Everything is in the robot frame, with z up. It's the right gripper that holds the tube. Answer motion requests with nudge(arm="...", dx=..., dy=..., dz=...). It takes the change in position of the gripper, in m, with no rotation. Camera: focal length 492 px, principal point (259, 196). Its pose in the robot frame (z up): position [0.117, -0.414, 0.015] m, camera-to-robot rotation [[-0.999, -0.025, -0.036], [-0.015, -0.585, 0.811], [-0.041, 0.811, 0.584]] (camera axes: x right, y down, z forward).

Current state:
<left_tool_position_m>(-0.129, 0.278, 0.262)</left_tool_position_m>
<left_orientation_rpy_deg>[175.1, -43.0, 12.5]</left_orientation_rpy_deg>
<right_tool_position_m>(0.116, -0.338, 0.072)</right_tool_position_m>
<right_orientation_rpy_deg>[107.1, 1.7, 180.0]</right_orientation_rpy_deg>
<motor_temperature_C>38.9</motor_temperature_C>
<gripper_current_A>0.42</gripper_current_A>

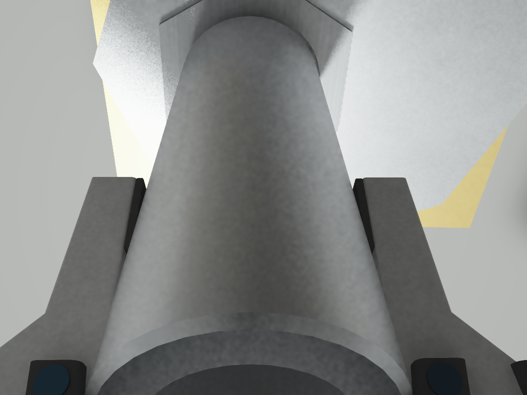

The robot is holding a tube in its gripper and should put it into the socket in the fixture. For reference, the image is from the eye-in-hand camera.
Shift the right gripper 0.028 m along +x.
nudge(arm="right", dx=0.028, dy=0.000, dz=0.000)
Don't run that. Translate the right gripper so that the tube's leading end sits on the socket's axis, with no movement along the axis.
nudge(arm="right", dx=-0.001, dy=0.000, dz=0.002)
